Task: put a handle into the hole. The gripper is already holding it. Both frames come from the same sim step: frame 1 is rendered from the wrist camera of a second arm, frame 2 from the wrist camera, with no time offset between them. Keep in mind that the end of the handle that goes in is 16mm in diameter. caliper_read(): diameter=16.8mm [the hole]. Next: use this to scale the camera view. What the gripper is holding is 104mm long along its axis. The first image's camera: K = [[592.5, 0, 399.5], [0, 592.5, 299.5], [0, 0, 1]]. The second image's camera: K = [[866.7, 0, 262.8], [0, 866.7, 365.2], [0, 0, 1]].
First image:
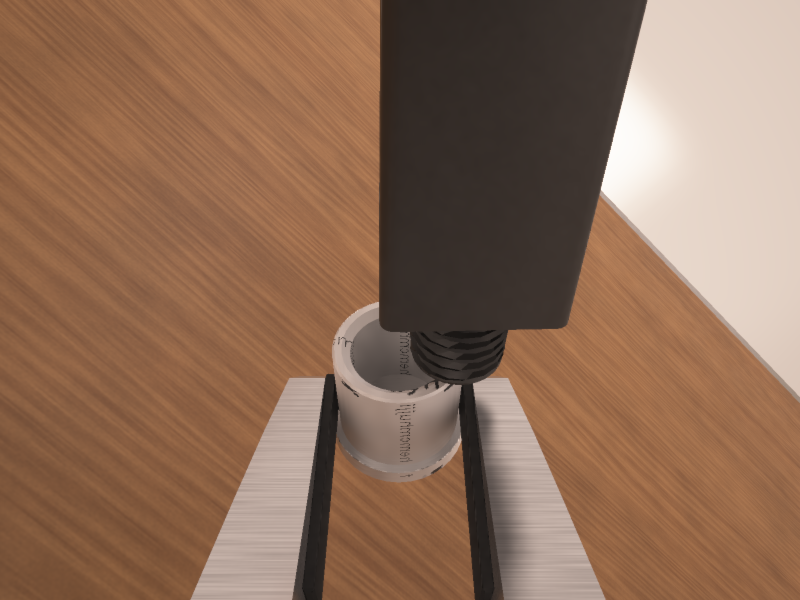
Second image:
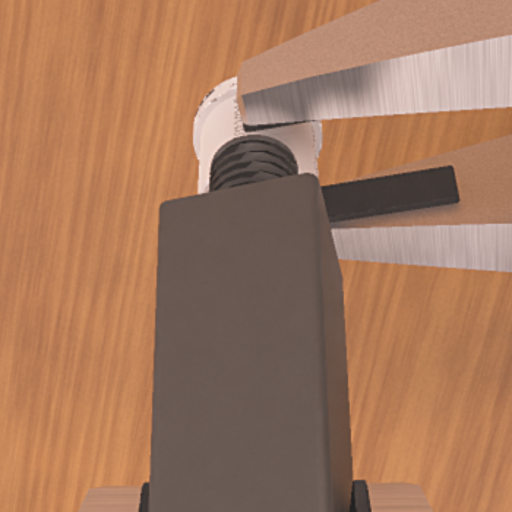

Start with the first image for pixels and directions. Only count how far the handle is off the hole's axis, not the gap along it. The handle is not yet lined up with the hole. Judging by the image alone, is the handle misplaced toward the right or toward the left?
Toward the right
